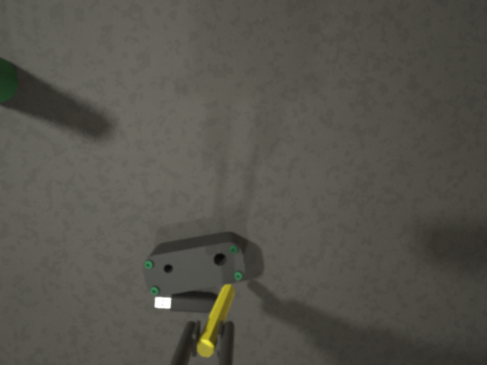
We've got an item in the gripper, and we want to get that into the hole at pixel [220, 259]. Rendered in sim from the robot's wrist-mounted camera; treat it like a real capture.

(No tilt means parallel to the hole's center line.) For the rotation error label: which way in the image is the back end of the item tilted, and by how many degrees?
Left, 12°
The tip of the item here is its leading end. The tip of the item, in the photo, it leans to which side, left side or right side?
right
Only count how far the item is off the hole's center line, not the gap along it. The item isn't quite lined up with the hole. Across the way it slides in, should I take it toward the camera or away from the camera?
toward
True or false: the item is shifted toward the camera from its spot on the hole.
False
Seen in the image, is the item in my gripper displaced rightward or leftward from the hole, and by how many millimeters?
Rightward, 7.2 mm
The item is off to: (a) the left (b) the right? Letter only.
b
